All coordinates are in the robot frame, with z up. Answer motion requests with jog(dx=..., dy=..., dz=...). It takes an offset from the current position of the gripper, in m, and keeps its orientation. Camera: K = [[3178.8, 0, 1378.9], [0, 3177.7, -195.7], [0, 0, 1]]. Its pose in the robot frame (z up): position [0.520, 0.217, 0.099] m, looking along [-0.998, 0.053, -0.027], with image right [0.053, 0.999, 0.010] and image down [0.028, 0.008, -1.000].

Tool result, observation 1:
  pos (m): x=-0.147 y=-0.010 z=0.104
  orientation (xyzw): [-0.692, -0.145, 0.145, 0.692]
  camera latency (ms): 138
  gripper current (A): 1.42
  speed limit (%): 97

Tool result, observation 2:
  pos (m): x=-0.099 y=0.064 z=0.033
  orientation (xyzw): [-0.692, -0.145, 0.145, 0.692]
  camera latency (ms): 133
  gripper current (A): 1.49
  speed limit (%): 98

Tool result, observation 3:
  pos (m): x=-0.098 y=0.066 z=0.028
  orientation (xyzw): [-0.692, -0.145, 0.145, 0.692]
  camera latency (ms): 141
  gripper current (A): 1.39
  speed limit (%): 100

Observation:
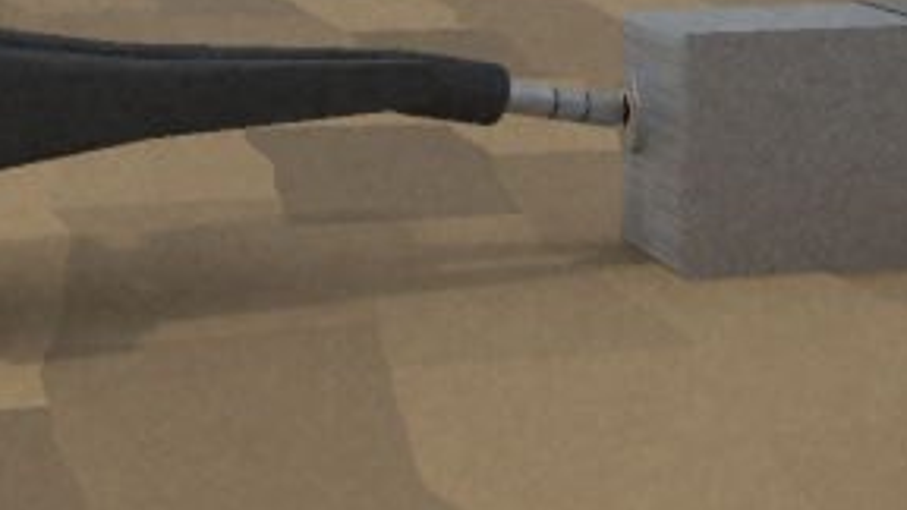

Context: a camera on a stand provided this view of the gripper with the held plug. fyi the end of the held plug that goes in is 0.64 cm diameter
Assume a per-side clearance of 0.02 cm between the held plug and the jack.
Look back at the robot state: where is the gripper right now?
x=-0.098 y=0.066 z=0.028

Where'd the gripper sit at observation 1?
x=-0.147 y=-0.010 z=0.104
